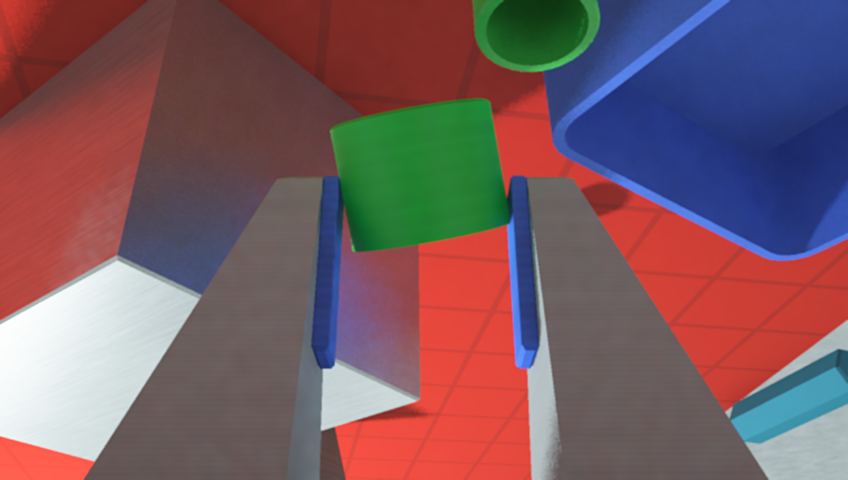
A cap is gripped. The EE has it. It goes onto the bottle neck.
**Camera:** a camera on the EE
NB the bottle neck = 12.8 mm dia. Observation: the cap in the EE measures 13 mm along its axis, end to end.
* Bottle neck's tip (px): (537, 28)
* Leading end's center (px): (409, 114)
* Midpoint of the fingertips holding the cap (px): (425, 188)
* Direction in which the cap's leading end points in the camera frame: [-0.18, -0.98, -0.06]
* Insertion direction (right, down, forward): [-0.02, -0.83, 0.55]
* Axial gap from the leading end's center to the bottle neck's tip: 6.2 mm
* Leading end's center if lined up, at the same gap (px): (542, 71)
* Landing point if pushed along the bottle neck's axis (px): (409, 72)
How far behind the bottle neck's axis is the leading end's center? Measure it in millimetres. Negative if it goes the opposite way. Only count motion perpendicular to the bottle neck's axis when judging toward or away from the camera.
+4.7
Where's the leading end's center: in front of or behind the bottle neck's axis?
Behind
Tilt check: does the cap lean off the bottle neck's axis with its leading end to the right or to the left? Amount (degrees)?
Left, 6°
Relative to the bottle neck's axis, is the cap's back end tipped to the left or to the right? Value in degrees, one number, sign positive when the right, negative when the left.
+6
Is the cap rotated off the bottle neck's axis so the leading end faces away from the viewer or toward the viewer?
Toward
